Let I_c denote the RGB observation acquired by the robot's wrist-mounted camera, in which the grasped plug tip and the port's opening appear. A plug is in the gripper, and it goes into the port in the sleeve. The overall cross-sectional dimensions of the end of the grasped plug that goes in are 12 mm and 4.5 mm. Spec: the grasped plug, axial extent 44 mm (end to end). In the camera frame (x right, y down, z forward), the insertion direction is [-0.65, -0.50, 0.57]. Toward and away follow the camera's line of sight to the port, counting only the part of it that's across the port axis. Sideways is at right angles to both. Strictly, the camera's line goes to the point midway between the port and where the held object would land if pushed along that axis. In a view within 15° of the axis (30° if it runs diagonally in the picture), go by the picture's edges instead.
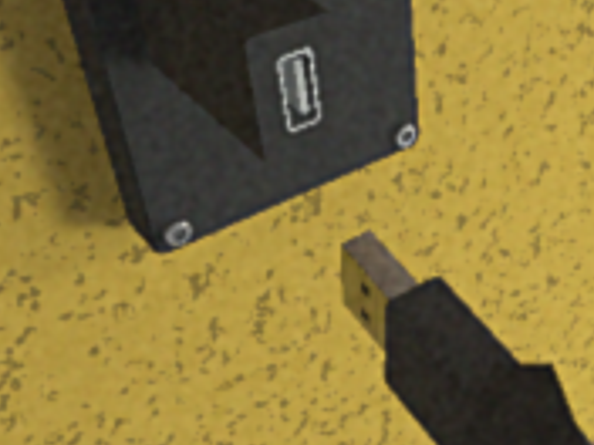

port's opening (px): [299, 90]
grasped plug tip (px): [355, 266]
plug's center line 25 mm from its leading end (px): [473, 402]
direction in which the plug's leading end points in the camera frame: [-0.63, -0.64, 0.45]
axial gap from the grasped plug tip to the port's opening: 41 mm
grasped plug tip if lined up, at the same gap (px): [458, 212]
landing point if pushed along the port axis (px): [203, 130]
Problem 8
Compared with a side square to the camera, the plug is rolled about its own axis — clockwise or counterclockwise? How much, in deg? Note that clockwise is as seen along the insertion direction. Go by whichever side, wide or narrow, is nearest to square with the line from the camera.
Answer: clockwise, 24°
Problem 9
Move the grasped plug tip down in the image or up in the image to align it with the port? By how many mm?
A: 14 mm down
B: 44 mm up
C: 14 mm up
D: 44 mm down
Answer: C
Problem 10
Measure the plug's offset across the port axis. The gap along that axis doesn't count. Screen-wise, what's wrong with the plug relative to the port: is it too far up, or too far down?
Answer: It's too far down on the screen.
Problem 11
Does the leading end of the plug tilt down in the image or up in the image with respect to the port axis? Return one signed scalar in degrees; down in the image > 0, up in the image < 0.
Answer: -7
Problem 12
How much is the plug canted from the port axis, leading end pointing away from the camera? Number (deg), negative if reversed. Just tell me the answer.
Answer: -8
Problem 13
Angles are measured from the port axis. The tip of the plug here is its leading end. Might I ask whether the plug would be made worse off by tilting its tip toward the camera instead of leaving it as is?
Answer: Yes
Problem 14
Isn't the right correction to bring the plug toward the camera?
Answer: No
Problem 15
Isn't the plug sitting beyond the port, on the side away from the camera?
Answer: No
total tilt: 11°
